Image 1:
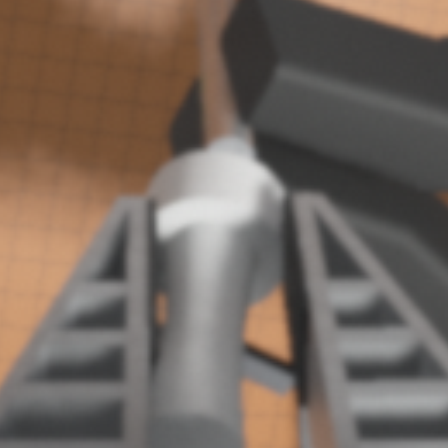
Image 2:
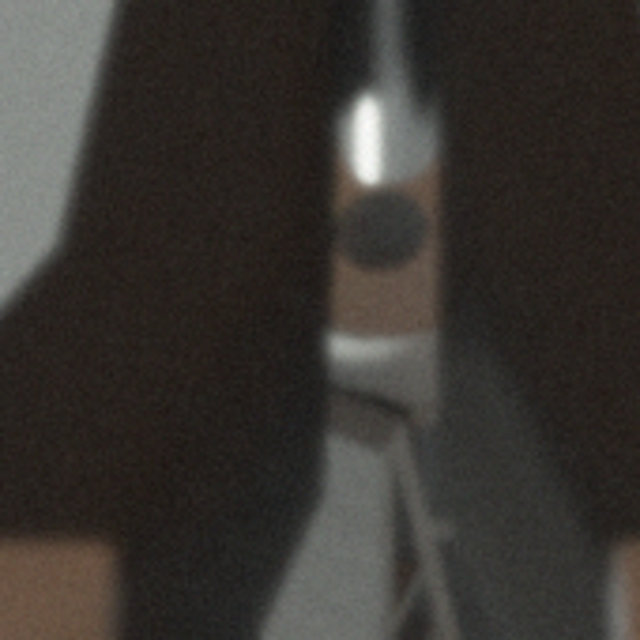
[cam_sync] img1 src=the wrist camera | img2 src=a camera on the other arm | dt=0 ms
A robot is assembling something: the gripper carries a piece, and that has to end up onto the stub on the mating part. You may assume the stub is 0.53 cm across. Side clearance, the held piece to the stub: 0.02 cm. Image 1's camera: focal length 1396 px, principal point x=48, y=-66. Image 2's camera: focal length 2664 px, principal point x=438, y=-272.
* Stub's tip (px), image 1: x=229, y=157
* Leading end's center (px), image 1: x=216, y=206
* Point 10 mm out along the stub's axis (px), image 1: x=234, y=208
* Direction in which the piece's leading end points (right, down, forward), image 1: [0.17, -0.46, 0.87]
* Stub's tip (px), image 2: x=389, y=143
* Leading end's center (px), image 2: x=381, y=229
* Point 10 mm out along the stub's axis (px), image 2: x=390, y=244
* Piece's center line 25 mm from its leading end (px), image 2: x=429, y=421
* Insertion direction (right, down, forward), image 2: [0.00, -0.71, -0.71]
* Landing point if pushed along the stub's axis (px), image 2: x=379, y=108
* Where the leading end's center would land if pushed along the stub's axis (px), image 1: x=211, y=145

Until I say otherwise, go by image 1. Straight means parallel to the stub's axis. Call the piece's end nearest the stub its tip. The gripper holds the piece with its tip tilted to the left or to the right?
The tip is tilted to the right.

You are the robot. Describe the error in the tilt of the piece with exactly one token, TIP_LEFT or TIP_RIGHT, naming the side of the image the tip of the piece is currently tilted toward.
TIP_RIGHT

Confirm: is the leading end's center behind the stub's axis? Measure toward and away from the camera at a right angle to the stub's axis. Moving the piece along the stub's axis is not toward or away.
No

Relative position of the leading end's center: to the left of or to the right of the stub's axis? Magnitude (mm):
Left, 1.9 mm

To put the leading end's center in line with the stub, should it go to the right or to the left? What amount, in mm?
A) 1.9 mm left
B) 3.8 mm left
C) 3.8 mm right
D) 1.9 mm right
D

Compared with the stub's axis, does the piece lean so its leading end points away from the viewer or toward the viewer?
Toward

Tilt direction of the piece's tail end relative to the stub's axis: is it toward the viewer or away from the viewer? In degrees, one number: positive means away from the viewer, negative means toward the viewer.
4

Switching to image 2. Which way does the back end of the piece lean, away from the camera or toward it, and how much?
Away from the camera, 3 degrees.
